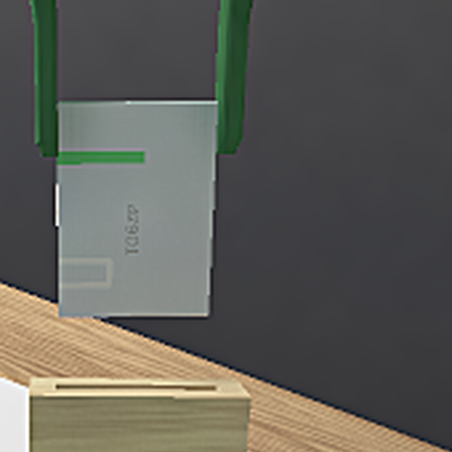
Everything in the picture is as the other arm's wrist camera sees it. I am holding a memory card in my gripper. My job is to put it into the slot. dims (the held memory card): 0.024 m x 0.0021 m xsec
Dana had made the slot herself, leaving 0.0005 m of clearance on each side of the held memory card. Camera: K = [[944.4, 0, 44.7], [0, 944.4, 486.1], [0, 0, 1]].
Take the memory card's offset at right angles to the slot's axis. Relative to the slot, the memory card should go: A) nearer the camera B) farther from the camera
A
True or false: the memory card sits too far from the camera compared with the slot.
True
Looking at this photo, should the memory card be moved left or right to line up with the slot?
It should be moved right.
